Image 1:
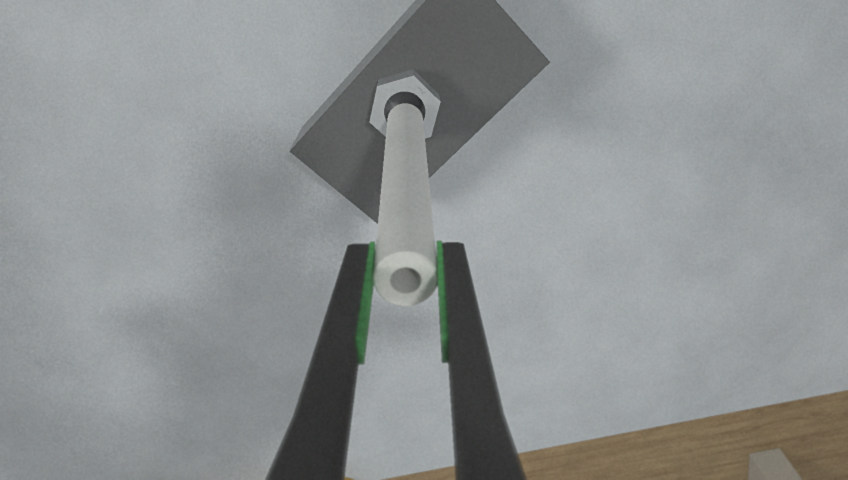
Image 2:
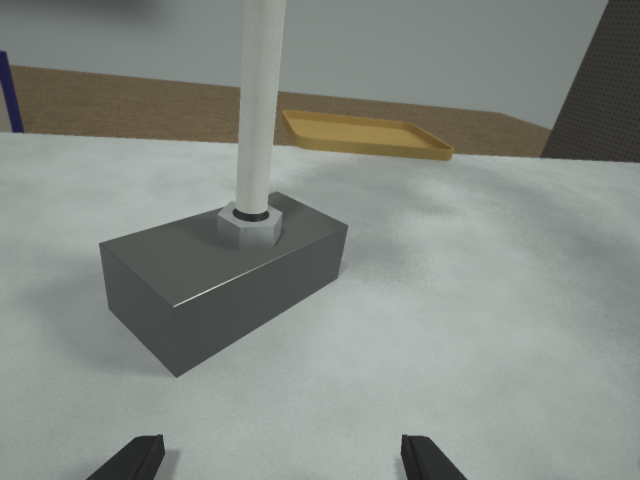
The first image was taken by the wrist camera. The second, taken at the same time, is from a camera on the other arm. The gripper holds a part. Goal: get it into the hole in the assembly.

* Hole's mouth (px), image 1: (404, 112)
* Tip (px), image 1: (405, 121)
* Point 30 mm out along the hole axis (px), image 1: (404, 141)
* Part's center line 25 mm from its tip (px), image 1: (405, 146)
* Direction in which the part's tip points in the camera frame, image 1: [-0.03, -0.48, 0.87]
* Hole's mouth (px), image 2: (251, 213)
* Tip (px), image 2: (251, 207)
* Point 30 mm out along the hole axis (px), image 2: (256, 134)
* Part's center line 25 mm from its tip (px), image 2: (255, 143)
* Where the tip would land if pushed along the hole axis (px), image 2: (251, 210)
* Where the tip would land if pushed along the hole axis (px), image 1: (405, 119)
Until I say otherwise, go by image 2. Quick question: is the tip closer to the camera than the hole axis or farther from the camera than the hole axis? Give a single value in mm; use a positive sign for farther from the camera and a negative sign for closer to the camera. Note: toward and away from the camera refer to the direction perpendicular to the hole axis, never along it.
2.7
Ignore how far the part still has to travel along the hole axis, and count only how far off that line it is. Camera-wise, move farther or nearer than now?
Nearer
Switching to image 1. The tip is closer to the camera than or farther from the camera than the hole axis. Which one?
Farther
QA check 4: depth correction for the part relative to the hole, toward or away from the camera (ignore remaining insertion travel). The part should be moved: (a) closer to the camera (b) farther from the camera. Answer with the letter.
a
